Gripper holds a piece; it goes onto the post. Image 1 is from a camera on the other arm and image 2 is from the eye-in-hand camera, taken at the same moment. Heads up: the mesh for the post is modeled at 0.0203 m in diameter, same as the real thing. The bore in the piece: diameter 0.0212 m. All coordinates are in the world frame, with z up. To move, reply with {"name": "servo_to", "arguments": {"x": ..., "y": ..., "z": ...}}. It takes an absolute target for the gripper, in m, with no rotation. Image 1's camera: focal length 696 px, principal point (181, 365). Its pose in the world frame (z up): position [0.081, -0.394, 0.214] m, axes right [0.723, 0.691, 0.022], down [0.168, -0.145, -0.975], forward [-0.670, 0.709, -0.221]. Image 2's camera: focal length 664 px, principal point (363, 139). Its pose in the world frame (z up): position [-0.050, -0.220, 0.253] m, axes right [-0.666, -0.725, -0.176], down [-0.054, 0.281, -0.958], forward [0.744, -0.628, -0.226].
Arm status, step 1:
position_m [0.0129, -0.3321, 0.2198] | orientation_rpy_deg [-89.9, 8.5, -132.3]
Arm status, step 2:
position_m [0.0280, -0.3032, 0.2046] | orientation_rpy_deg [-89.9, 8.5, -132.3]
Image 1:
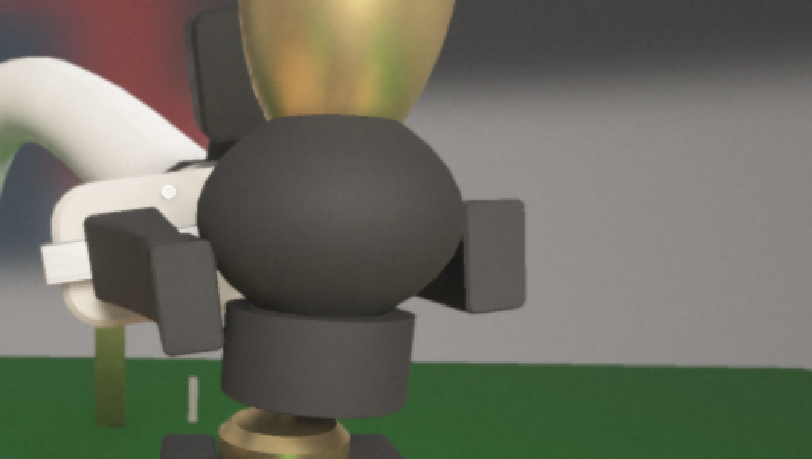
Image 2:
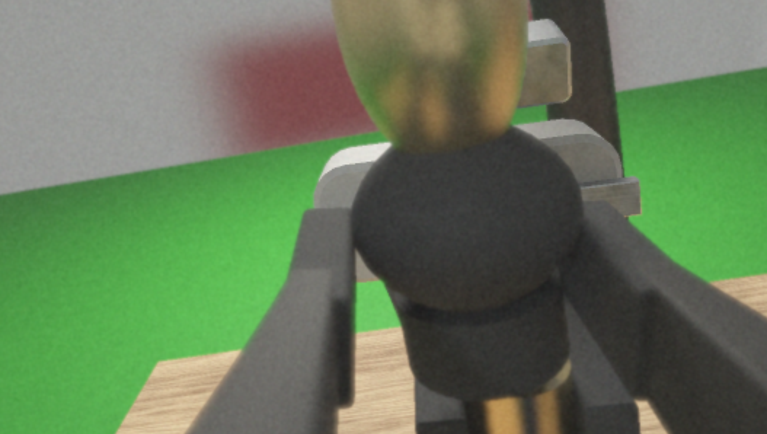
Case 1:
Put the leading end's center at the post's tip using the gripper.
{"name": "servo_to", "arguments": {"x": 0.0269, "y": -0.3088, "z": 0.2011}}

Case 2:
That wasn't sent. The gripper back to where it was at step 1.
{"name": "servo_to", "arguments": {"x": 0.0129, "y": -0.3321, "z": 0.2198}}
